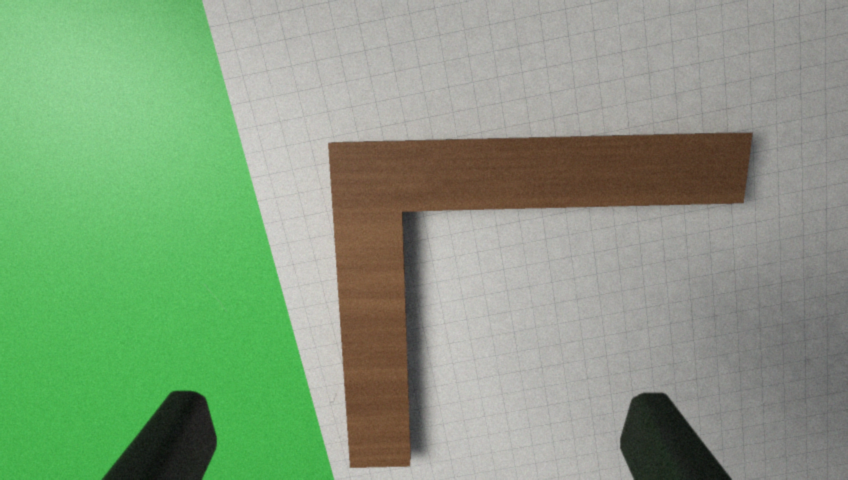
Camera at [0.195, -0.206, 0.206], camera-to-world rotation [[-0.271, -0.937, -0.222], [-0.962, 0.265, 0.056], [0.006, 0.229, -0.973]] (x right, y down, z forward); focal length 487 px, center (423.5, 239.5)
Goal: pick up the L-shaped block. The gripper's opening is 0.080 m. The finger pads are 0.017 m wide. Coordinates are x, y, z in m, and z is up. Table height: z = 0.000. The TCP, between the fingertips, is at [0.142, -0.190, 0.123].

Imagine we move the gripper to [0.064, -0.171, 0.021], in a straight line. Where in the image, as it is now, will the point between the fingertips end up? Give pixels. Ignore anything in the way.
[426, 446]

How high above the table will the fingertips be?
0.021 m

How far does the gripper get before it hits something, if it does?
All the way
